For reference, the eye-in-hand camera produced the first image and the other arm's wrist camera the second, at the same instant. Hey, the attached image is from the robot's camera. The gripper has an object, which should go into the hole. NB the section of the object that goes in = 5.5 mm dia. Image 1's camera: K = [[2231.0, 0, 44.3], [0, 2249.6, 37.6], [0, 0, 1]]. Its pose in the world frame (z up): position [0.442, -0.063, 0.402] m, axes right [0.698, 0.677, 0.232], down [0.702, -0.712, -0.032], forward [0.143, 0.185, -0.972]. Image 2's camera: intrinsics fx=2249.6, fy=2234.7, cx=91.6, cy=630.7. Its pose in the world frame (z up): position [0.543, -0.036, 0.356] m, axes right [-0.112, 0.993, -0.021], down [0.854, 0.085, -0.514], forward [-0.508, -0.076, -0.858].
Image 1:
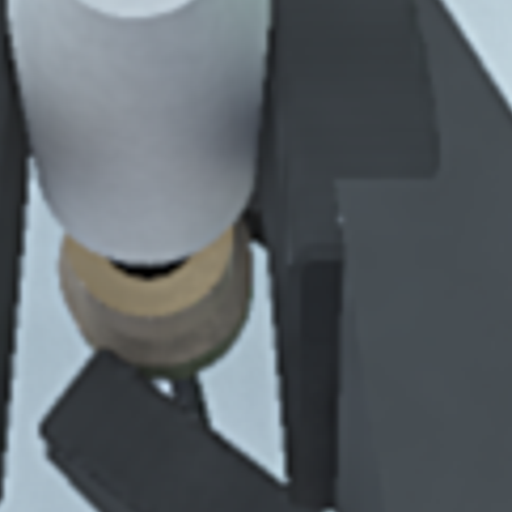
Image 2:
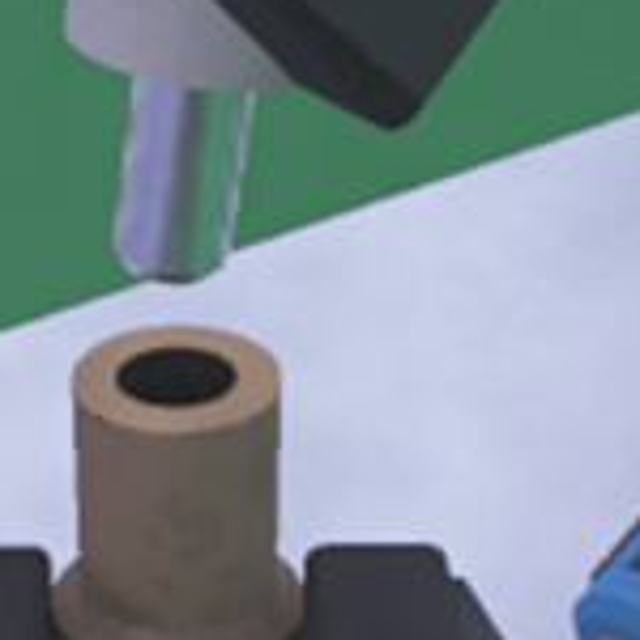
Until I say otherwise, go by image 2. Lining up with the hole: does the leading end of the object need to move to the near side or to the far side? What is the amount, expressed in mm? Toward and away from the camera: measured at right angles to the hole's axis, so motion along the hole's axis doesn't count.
Far side, 0.5 mm

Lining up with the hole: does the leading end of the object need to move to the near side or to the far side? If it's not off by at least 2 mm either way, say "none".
none

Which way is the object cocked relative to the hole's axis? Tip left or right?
Left

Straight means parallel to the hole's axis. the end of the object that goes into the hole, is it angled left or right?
left

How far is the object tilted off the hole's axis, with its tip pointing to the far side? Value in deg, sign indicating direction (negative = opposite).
-4.5

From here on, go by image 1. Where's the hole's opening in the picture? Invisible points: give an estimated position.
(148, 231)

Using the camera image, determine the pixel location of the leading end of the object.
(148, 223)

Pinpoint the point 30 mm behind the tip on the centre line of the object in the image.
(138, 12)

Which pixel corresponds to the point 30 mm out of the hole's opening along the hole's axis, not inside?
(125, 126)

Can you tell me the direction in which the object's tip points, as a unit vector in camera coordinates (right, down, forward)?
[0.06, 0.41, 0.91]

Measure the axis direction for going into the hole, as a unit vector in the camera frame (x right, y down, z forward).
[0.08, 0.25, 0.96]

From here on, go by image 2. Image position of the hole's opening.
(176, 377)

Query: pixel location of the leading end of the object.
(168, 268)

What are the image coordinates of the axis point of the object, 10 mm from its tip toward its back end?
(197, 65)

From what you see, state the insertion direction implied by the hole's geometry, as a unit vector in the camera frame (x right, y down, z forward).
[0.03, 0.80, 0.60]

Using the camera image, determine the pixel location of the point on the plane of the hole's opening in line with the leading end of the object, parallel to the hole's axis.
(169, 383)

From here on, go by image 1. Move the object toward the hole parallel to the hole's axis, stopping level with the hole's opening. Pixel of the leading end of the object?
(152, 241)
